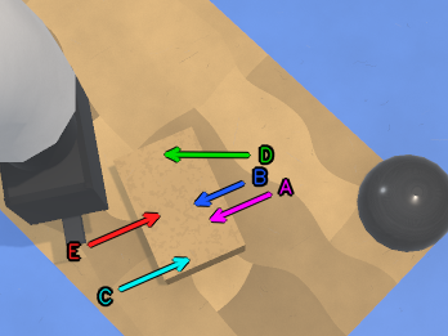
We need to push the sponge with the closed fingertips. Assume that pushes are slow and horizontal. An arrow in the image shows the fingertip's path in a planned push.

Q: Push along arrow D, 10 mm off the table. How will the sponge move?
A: It slides, and turns counterclockwise by about 30° (seen from above).

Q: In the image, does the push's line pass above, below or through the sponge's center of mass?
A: Above it

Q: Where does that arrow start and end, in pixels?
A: From [247, 155] to [167, 154]
